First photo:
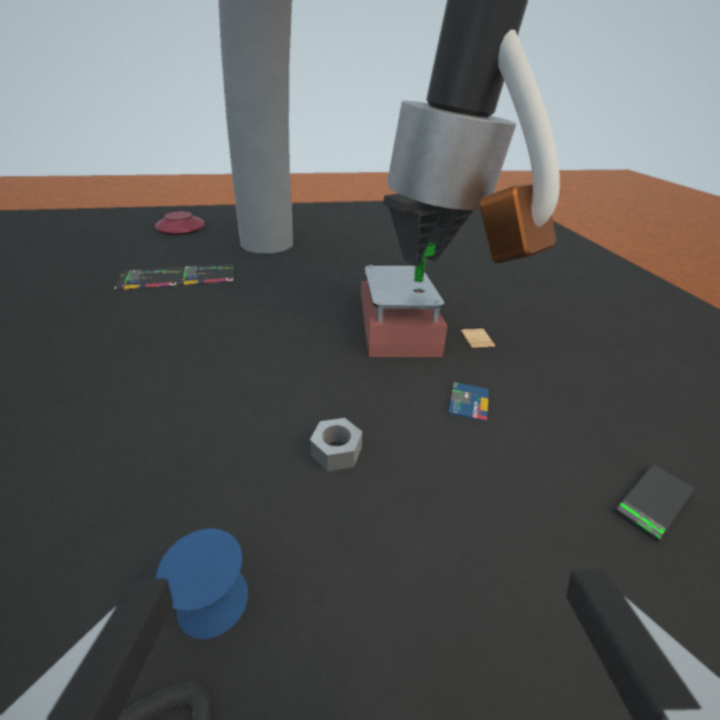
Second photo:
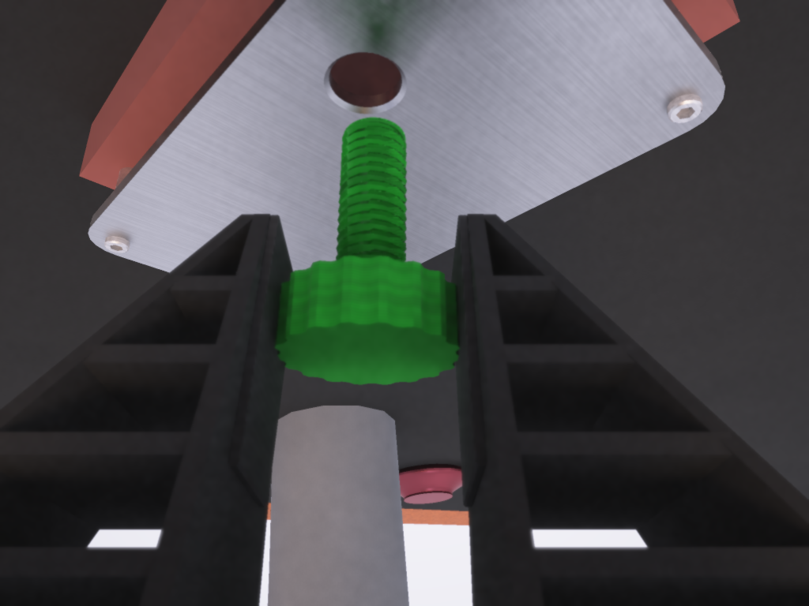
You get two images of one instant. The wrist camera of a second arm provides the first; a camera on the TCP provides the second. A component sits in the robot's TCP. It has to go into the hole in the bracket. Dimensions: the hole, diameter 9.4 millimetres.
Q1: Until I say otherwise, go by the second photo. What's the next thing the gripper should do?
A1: Move the component 1 mm left and 1 mm toward the camera. Then guide it straight in.
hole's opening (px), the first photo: (419, 290)
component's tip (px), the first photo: (418, 281)
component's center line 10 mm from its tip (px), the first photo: (419, 268)
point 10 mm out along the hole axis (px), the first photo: (420, 278)
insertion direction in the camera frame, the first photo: [-0.03, 0.87, 0.49]
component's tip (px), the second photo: (374, 137)
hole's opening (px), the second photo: (365, 85)
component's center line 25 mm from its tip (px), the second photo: (369, 325)
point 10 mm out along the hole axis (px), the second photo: (363, 147)
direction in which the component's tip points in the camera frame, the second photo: [0.00, -0.91, 0.42]
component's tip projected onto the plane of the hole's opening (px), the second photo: (375, 88)
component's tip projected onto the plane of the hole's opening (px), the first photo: (417, 290)
